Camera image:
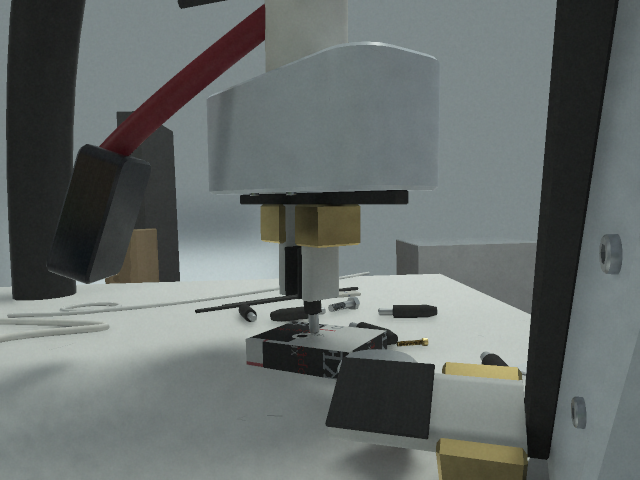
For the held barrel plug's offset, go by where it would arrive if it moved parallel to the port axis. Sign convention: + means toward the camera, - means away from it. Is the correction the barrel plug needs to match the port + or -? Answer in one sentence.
The correction is +.

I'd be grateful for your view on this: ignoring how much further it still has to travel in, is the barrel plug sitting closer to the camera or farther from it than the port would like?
farther

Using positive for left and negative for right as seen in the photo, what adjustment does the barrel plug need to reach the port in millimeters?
+6.6 mm

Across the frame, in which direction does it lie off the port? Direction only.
right
